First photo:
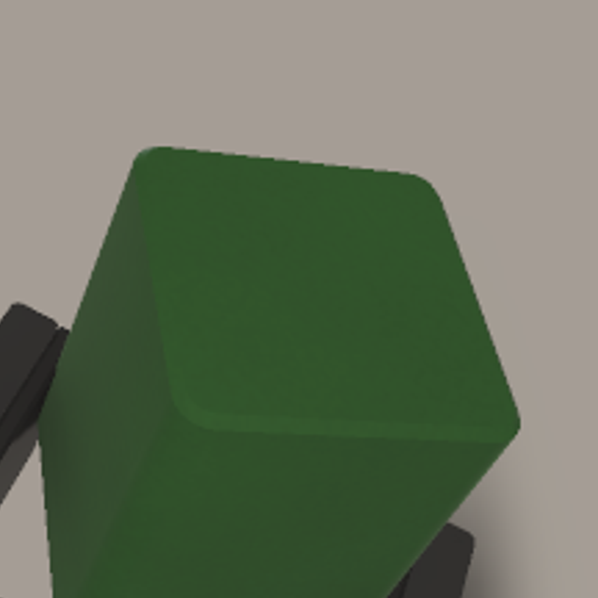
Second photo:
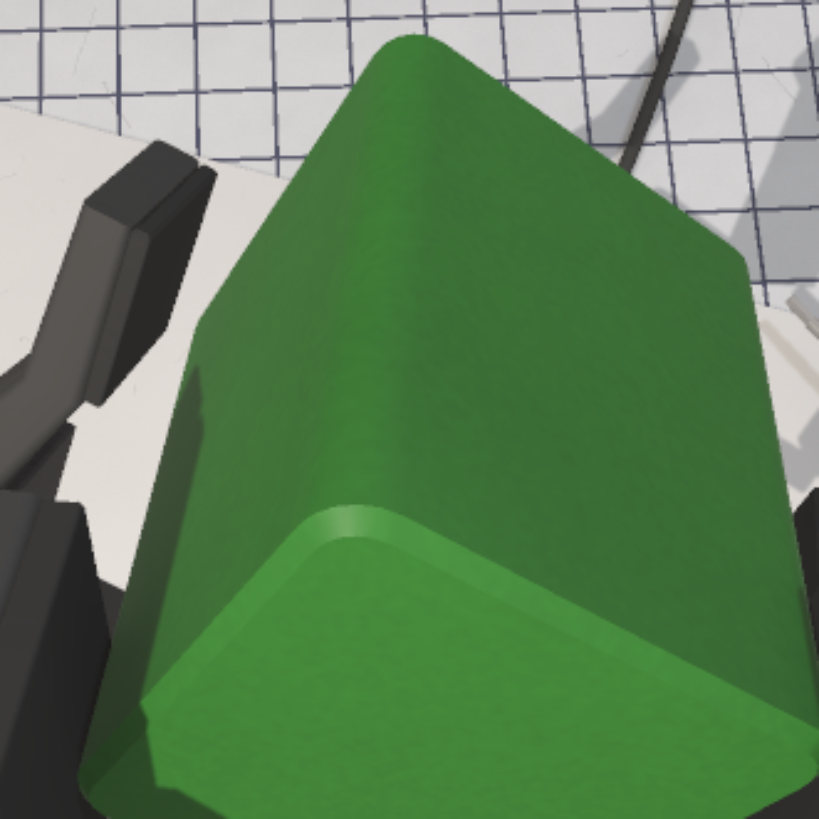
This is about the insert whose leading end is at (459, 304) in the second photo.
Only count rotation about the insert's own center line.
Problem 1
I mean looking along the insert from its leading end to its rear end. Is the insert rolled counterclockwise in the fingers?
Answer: Yes

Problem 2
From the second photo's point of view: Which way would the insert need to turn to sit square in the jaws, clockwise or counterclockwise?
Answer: Counterclockwise

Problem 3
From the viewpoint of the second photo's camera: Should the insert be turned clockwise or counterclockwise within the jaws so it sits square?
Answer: Counterclockwise

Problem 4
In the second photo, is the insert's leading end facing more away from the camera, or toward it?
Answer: Away

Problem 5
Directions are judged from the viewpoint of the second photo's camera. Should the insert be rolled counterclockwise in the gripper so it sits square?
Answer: Yes
